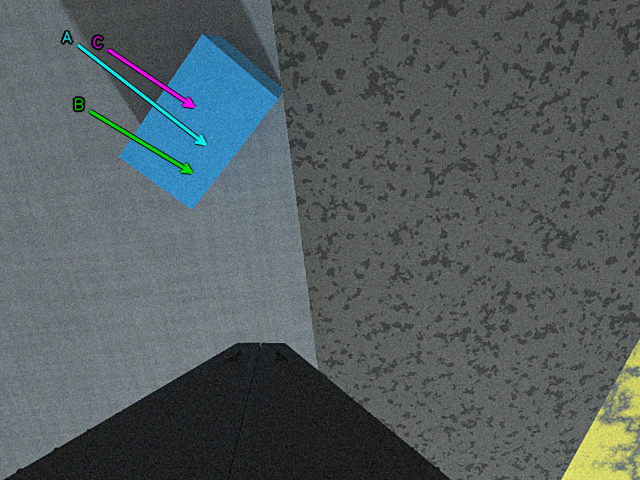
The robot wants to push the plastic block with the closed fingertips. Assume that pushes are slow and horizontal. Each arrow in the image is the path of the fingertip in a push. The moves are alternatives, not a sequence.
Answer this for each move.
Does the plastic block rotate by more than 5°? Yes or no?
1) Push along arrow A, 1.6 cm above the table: Yes
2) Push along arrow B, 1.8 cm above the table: Yes
